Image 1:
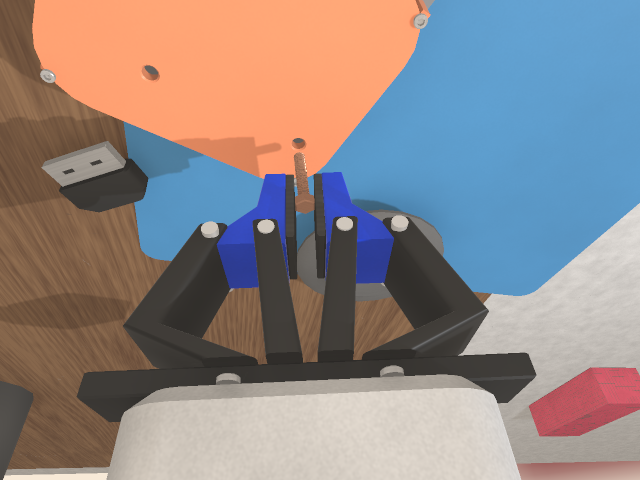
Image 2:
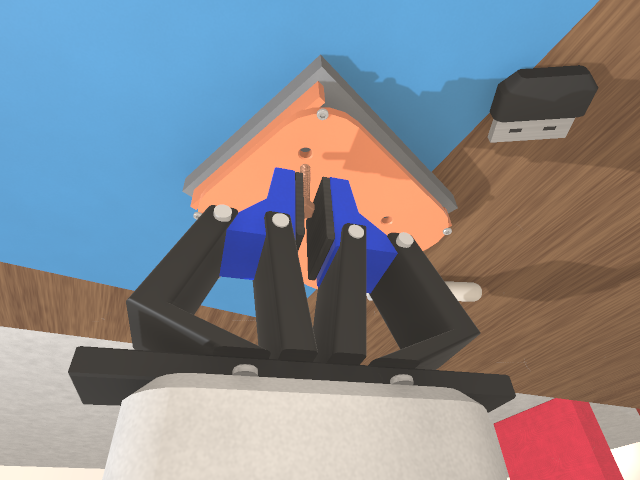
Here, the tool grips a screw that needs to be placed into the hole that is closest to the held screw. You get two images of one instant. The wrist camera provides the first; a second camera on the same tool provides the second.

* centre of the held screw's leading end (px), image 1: (299, 156)
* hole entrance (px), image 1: (298, 144)
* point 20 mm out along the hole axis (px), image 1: (299, 181)
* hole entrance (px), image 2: (305, 153)
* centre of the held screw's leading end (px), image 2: (305, 167)
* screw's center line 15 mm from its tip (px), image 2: (304, 194)
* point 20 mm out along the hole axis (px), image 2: (307, 190)
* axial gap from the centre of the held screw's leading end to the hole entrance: 7 mm
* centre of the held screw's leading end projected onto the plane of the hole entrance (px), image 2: (304, 154)
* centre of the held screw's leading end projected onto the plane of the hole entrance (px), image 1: (298, 143)
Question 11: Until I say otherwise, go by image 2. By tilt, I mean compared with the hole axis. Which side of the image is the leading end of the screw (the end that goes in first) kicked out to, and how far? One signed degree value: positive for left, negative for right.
-2.5°
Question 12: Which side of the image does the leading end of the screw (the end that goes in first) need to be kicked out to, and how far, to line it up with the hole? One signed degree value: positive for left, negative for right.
2.5°
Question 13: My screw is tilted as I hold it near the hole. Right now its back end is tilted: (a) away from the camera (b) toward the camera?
b
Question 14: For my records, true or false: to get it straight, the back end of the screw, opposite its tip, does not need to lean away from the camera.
False
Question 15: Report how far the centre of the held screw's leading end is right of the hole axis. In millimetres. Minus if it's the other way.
0
